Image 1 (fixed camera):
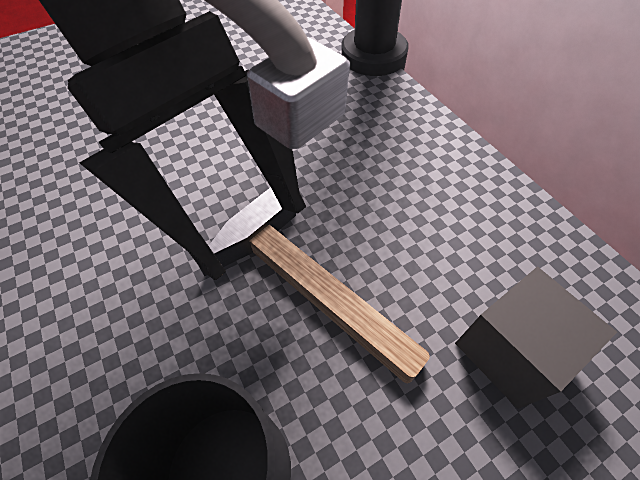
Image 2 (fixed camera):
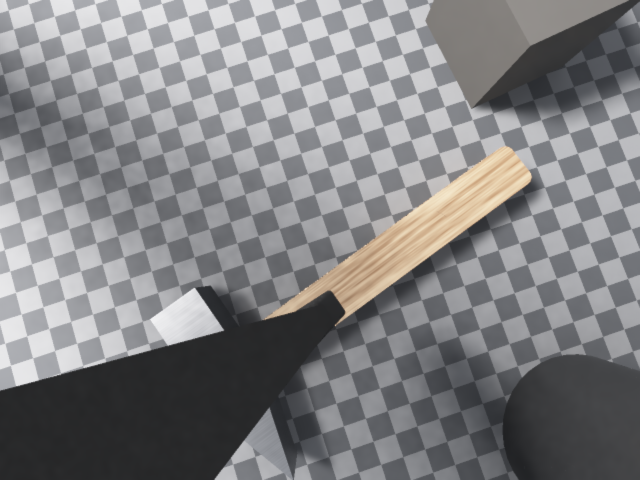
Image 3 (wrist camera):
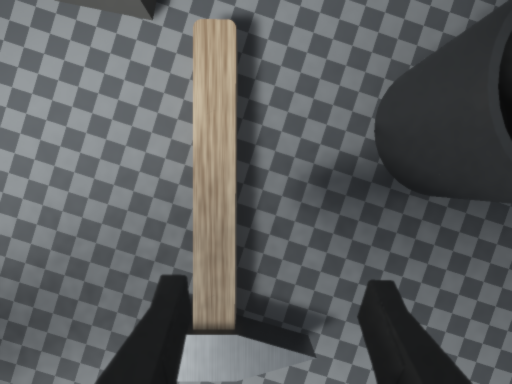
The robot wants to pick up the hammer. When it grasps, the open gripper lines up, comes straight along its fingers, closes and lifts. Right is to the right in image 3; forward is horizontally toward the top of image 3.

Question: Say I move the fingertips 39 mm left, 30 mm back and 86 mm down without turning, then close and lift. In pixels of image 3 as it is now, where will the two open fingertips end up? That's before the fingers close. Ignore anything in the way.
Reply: (153, 293) and (251, 296)

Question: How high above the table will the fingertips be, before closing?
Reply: 6 mm

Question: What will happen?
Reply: A finger hits the hammer on the way in.

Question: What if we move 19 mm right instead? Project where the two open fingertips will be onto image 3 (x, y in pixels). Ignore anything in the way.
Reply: (242, 294) and (413, 298)

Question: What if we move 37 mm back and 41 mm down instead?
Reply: (206, 339) and (332, 341)
